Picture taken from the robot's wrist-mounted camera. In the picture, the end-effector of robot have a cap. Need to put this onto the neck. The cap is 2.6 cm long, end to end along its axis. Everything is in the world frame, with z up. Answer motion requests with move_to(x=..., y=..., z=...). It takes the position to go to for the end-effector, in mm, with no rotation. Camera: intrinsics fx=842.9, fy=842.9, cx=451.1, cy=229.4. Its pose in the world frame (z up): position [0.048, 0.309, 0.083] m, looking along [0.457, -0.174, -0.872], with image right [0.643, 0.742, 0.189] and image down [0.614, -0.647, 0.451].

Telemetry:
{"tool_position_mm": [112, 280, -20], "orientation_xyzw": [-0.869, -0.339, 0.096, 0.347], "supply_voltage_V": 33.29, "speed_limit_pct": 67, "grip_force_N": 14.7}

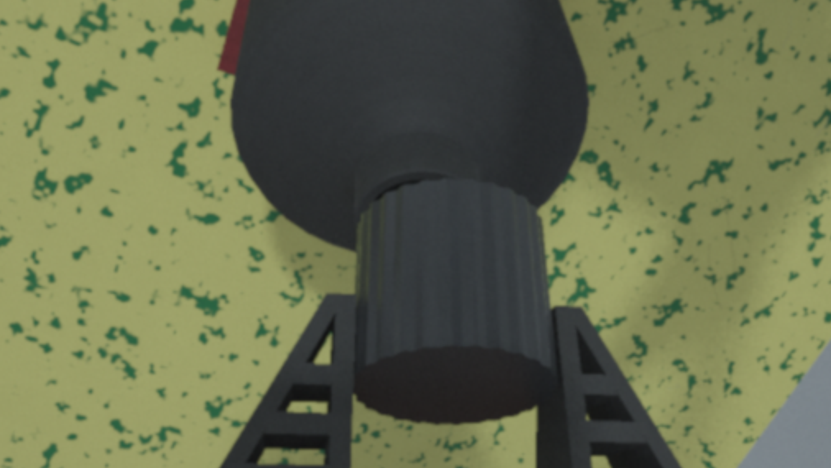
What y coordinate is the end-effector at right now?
280
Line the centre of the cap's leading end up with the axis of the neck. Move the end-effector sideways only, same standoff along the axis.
move_to(x=115, y=272, z=-22)
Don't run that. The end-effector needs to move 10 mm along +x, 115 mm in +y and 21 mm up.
move_to(x=122, y=395, z=1)
